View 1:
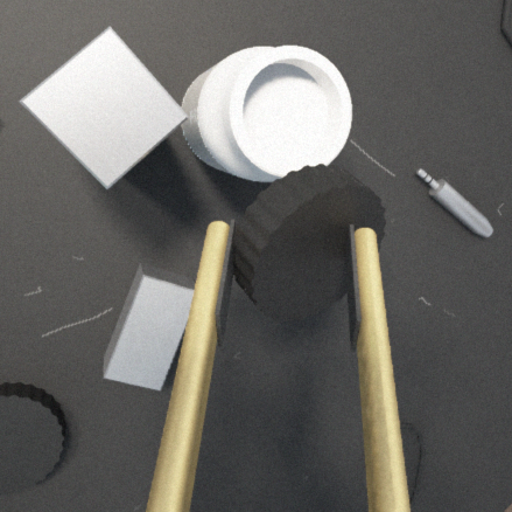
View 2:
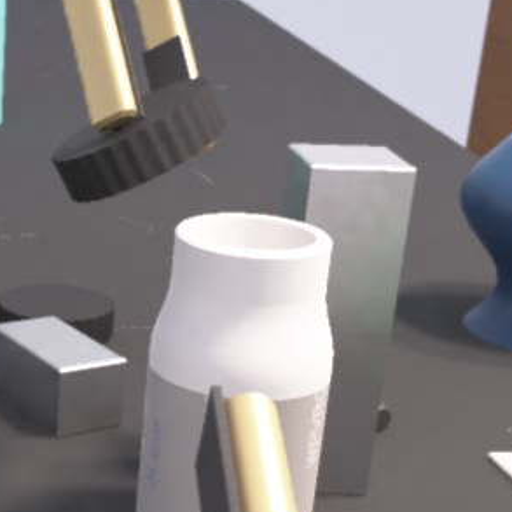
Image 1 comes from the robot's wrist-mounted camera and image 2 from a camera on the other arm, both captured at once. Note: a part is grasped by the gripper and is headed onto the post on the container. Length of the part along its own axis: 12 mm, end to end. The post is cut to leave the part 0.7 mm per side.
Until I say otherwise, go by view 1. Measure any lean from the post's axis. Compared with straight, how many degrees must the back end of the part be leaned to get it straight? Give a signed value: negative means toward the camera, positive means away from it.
-23°
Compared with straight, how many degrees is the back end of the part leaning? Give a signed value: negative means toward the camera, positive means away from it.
+23°
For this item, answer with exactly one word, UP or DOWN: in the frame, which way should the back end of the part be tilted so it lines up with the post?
UP
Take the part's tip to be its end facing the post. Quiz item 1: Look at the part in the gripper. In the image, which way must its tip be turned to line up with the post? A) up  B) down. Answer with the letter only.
B
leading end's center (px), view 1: [298, 233]
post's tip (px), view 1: [294, 113]
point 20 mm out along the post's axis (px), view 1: [319, 110]
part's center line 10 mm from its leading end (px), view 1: [319, 253]
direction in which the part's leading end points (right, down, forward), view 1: [-0.56, -0.53, 0.64]
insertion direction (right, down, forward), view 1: [-0.33, -0.17, 0.93]
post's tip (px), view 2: [253, 233]
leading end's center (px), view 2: [148, 160]
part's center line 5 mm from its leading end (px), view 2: [139, 142]
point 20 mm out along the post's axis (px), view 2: [262, 150]
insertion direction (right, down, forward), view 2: [-0.04, 0.92, 0.38]
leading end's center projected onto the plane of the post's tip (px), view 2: [144, 206]
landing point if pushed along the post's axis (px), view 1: [285, 226]
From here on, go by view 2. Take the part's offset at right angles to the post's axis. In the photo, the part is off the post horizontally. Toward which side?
The left side
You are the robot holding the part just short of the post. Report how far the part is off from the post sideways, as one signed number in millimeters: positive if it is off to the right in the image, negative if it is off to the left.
-27.1 mm
